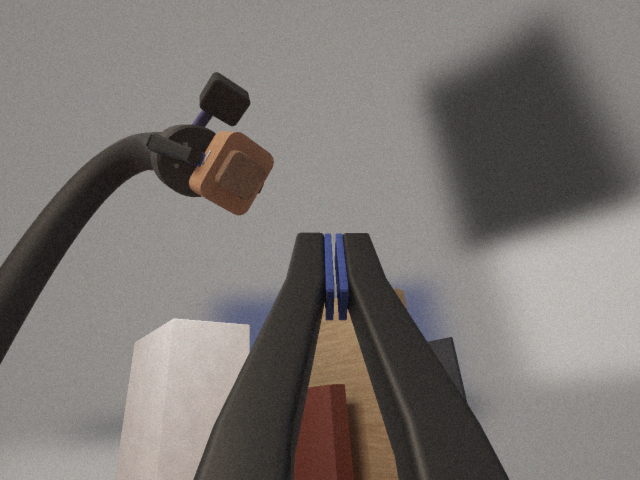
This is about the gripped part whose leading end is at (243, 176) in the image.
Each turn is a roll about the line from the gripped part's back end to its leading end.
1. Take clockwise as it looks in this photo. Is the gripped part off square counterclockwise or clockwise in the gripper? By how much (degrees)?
clockwise, 7 degrees
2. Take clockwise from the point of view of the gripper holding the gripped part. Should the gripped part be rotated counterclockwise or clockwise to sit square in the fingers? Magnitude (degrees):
clockwise, 7 degrees
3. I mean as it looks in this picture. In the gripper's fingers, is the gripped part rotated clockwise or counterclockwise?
clockwise
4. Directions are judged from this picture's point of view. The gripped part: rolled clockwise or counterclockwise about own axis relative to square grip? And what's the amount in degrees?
clockwise, 7 degrees
